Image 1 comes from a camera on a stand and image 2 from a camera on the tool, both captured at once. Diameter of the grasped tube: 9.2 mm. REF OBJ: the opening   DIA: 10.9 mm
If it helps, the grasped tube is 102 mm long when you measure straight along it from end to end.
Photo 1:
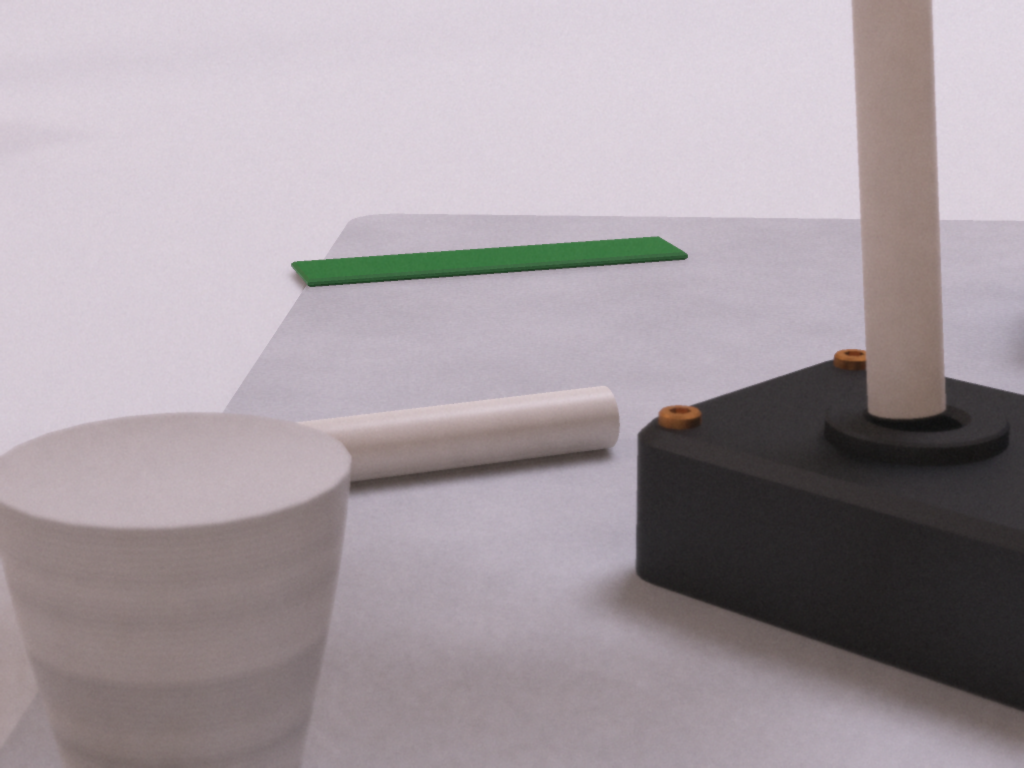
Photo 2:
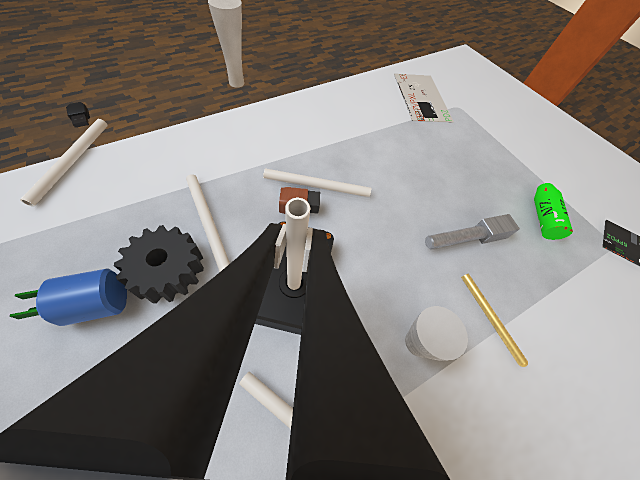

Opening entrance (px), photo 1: (916, 416)
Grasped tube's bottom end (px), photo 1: (906, 409)
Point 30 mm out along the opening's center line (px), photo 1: (929, 169)
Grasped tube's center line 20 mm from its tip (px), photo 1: (900, 245)
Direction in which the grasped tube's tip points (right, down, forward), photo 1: [0.08, 0.97, 0.22]
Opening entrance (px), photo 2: (294, 281)
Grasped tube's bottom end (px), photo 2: (294, 283)
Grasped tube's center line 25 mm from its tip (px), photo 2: (294, 272)
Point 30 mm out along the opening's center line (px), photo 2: (296, 263)
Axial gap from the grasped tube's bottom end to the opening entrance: 0.6 mm
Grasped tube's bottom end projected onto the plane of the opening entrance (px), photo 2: (294, 283)
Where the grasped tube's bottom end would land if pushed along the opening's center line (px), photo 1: (906, 413)

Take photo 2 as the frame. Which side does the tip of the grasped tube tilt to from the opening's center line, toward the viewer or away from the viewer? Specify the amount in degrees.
Away, 6 deg

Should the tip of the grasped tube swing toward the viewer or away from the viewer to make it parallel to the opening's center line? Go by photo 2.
Toward

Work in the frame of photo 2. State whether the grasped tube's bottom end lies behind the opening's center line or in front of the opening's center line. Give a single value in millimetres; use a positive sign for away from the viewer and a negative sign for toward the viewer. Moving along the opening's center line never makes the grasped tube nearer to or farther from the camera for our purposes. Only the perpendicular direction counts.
-1.4

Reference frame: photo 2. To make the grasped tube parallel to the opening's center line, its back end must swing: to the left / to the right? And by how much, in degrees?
Right, 1 deg

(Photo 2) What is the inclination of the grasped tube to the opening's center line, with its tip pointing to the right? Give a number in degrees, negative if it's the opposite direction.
1
